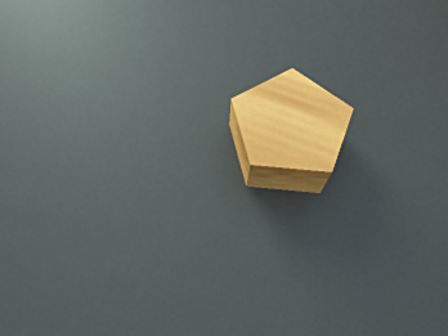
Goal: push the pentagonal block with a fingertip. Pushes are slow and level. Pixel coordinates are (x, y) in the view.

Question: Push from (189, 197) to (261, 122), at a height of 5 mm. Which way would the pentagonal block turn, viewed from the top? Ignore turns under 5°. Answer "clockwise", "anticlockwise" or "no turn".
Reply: clockwise
